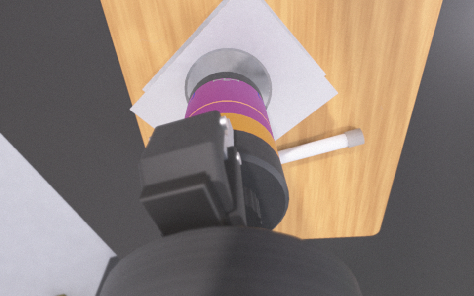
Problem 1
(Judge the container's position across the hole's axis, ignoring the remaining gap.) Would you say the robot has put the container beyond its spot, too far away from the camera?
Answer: Yes
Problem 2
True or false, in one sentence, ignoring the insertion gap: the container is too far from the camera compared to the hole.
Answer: True, it is too far from the camera.
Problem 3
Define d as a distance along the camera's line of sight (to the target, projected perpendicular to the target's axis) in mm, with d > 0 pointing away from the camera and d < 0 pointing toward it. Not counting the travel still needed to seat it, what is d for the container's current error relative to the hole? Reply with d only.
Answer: 6.6
